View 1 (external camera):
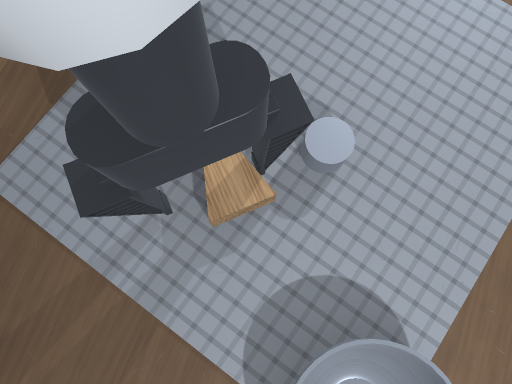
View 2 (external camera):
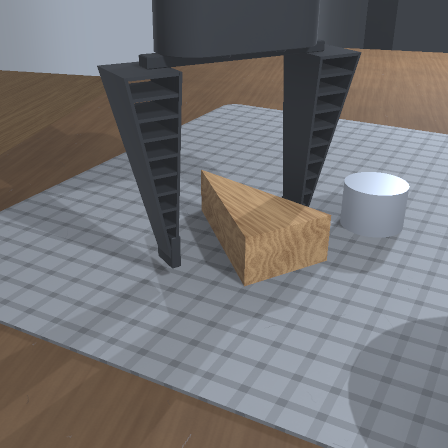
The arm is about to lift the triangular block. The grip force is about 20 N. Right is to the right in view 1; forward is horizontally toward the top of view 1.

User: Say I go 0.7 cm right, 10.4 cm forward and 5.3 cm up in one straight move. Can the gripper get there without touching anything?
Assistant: Yes.
